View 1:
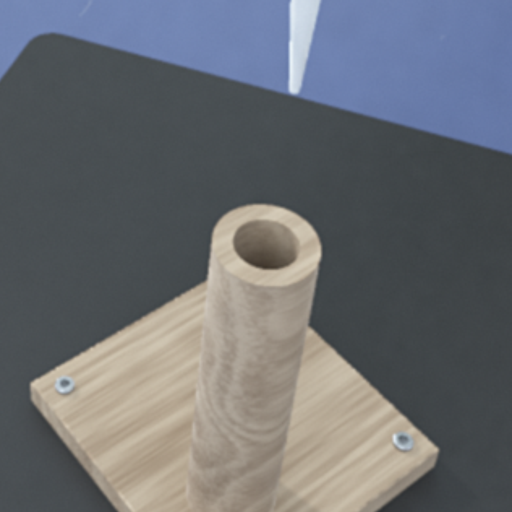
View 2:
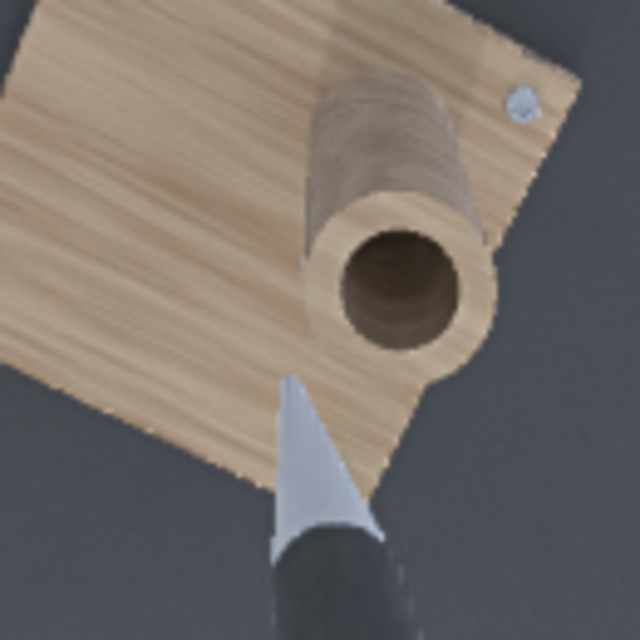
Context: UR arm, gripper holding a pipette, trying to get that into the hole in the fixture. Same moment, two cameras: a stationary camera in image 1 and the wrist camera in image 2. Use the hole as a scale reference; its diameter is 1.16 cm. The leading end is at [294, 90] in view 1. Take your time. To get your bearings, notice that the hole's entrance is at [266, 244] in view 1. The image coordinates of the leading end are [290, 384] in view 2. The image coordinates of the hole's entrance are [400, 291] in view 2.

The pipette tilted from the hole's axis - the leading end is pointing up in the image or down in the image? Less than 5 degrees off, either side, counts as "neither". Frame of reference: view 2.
neither

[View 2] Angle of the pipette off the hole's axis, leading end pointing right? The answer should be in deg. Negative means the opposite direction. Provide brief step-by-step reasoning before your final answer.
Leading end at [290, 384]
50 mm back along its center line: [338, 596]
If it were straight, that would be at [280, 599]
The difference has a component of 58.3 px right
At about 15.33 px/mm, that's 58.3 / 15.33 = 3.8 mm
Its tail end leans asin(3.8 / 50) = 4° that way, so its leading end points left
=> -4

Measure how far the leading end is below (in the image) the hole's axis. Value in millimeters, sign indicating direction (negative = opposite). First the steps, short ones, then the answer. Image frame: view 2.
Leading end at [290, 384], hole at [400, 291]
Gap along the axis ≈ 26.0 mm
Pushed straight in, it lands at [293, 308]
Its miss has a component of 14.7 px down in the image
Scale that way ≈ 10.56 px/mm
Offset = 14.7 / 10.56 = 1.4 mm
=> 1.4
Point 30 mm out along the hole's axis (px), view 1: [285, 111]
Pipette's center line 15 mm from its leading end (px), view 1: [302, 21]
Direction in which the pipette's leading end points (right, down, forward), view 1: [0.01, 0.77, 0.64]
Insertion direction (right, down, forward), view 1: [-0.02, 0.81, 0.59]
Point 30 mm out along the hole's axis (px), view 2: [411, 378]
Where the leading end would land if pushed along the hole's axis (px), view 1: [278, 202]

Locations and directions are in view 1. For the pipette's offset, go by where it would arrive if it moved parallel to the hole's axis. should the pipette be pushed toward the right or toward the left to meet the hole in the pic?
toward the left

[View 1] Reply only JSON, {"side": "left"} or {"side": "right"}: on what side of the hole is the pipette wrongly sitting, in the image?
{"side": "right"}
